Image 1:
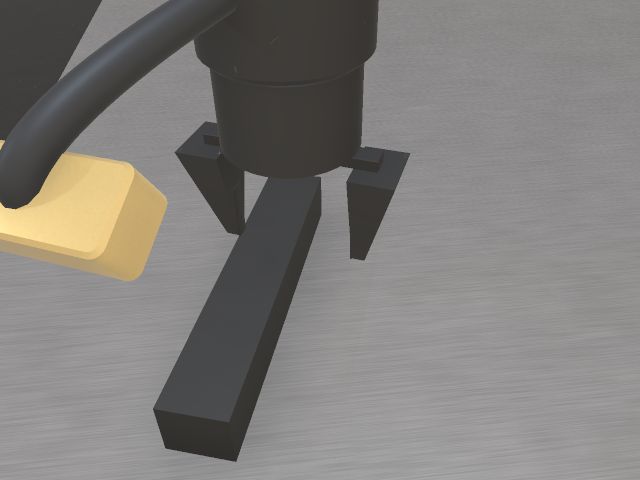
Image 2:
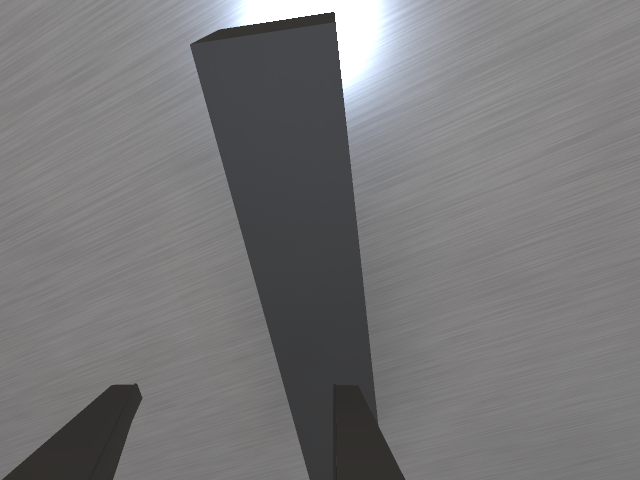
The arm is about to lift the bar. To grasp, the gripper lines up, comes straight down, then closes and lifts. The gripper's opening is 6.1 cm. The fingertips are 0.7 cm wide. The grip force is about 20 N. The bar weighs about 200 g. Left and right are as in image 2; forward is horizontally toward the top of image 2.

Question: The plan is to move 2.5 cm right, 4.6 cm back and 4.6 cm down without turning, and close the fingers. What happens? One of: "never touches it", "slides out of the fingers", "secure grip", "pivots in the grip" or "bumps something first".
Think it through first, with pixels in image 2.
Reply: Open fingertips: (253, 373) and (384, 373)
Their height above the table: 1.0 cm
Way in: clear.
The fingers overlap it by 2.2 cm from their tips.
Width at the pads: 3.5 cm
Once gripped, the pads press on it head-on.
Weight: about 200 g
Center of mass: (319, 304), 4.8 cm horizontally from the middle of where it's gripped
The pads can hold that.
Answer: secure grip

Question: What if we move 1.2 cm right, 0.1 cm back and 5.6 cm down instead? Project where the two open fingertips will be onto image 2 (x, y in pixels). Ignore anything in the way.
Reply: (218, 284) and (361, 283)

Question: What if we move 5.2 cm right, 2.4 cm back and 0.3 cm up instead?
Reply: (305, 445) and (487, 447)

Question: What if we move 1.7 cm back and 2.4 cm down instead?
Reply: (174, 367) and (331, 368)

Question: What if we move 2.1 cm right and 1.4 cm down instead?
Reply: (216, 356) and (394, 356)

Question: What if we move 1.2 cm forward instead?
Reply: (131, 365) and (333, 365)
